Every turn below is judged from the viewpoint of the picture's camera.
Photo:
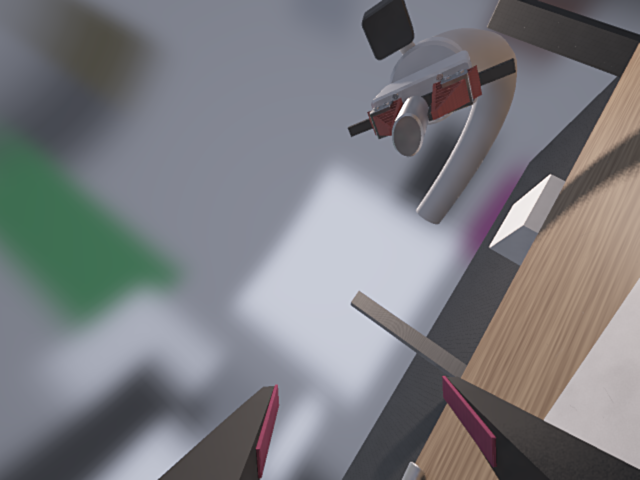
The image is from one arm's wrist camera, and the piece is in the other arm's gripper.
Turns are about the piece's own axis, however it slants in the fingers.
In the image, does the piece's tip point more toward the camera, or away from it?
toward
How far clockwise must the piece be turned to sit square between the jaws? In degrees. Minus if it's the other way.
-16
